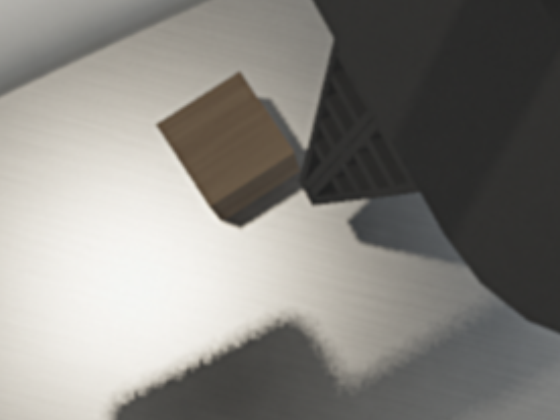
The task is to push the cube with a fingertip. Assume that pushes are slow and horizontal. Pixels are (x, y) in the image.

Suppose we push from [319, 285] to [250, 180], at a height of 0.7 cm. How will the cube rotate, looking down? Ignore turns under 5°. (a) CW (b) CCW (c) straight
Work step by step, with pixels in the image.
In the image, it goes mostly up.
The center of mass is at [230, 148]. Projected to the push's height, it's at [232, 152].
The push's line passes through the center of mass.
Pushing up, through the center of mass, slides it with almost no turn.
Answer: c
